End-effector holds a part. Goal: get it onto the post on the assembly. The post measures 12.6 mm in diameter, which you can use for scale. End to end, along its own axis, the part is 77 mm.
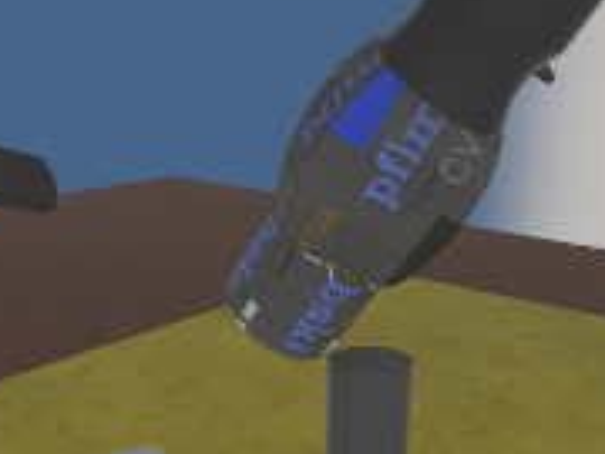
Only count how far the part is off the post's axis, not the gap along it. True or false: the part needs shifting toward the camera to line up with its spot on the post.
True

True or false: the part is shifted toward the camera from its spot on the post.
False

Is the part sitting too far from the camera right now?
Yes

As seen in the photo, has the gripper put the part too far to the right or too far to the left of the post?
It has put it too far to the left.

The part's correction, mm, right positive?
13.3 mm

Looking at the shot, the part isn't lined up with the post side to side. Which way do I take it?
Right

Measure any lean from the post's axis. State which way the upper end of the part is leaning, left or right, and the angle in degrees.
Right, 30 degrees

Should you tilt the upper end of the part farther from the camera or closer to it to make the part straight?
farther

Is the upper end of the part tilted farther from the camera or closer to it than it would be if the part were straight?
closer
